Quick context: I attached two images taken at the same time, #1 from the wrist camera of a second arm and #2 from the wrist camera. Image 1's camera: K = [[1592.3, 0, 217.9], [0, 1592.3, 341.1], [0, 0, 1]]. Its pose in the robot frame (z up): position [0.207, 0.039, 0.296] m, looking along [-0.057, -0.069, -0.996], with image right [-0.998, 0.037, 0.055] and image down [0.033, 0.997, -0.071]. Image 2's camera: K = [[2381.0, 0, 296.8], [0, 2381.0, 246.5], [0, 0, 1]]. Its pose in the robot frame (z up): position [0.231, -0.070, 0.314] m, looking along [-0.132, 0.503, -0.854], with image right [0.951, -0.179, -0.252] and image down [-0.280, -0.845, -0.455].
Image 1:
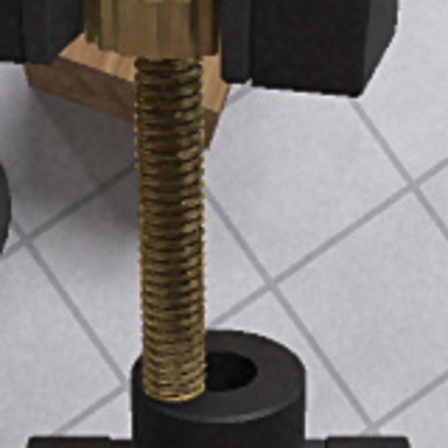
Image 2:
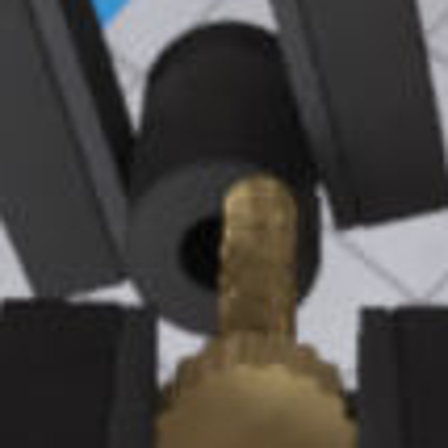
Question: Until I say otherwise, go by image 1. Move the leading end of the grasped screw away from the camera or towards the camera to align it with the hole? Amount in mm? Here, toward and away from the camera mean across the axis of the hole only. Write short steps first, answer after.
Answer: Image 1: tip at [174, 387], hole at [218, 370]
Image 2: tip at [259, 207], hole at [222, 253]
Let g be the gap along the axis, d the offset away from image 1's camera, and s the offset to the right in image 1
s ≈ -4.2 mm
In image 1 it looks -1.5 mm out along the axis: 0.86 g + 0.52 d + 0.01 s = -1.5
In image 2 it looks -4.0 mm out along the axis: 0.45 g + 0.85 d + 0.28 s = -4.0
Solving: g = 0.5 mm, d = -3.6 mm
So: away, 3.6 mm
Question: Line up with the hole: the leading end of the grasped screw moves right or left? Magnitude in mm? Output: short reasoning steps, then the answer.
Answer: Tip at [174, 387], hole at [218, 370]
Gap along the axis ≈ 0.4 mm
Pushed straight in, it lands at [174, 390]
Its miss has a component of 44.3 px left
Scale that way ≈ 10.57 px/mm
Offset = 44.3 / 10.57 = 4.2 mm
So: right, 4.2 mm
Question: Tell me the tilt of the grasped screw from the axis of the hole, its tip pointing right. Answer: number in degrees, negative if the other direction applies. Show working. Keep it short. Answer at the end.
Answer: Tip at [174, 387]
30 mm back along its center line: [169, 83]
If it were straight, that would be at [169, 83]
The difference has a component of 0.0 px right
At about 11.9 px/mm, that's 0.0 / 11.9 = 0.0 mm
Its tail end leans asin(0.0 / 30) = 0° that way
So: 0
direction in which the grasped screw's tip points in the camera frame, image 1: [0.00, 0.86, 0.50]
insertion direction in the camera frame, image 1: [0.00, 0.86, 0.50]
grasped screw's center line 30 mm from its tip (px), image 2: [256, 386]
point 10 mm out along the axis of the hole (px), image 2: [220, 309]
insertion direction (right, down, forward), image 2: [-0.01, -0.44, 0.90]
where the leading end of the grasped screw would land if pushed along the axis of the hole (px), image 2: [259, 205]
